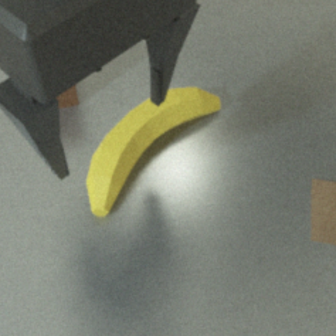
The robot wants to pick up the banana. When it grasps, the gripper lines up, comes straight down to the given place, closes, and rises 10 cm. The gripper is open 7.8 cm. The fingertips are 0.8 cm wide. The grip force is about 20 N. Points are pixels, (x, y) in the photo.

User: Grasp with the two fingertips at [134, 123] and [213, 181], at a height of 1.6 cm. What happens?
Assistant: A finger hits the banana on the way in.
